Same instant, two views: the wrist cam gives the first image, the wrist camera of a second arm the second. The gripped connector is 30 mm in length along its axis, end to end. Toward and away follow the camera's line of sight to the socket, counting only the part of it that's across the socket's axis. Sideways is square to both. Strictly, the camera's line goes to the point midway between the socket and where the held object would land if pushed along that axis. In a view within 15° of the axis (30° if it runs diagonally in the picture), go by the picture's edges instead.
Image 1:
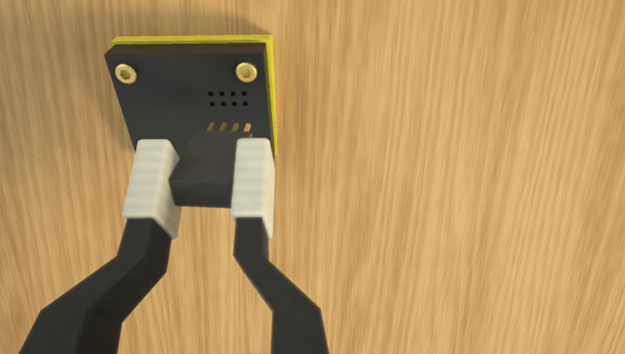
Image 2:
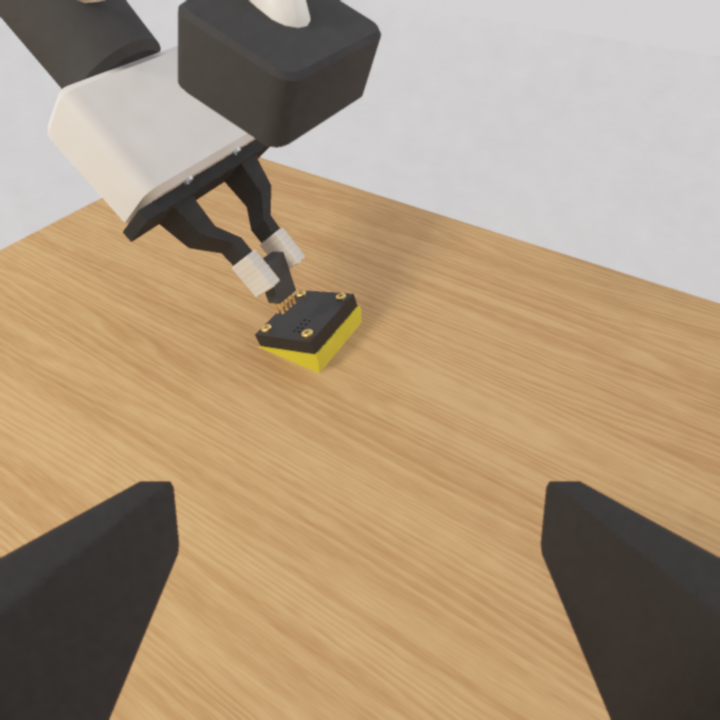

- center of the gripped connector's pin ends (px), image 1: (231, 129)
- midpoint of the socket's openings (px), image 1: (227, 99)
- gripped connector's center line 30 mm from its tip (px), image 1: (202, 194)
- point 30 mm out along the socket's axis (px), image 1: (209, 152)
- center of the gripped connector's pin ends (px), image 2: (286, 308)
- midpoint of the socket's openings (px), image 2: (301, 325)
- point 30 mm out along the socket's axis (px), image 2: (283, 280)
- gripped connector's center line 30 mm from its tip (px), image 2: (269, 258)
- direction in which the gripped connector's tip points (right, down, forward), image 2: [0.22, 0.81, 0.54]
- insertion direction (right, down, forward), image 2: [0.26, 0.77, 0.59]
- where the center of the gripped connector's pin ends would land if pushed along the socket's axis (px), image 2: (295, 328)
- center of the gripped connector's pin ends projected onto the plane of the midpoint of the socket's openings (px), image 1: (238, 107)
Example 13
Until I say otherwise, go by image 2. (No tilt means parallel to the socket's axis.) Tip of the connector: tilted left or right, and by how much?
Left by 3°
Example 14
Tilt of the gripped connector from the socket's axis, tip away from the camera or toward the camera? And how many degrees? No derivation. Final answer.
toward, 3 deg
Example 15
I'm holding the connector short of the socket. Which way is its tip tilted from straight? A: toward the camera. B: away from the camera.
A
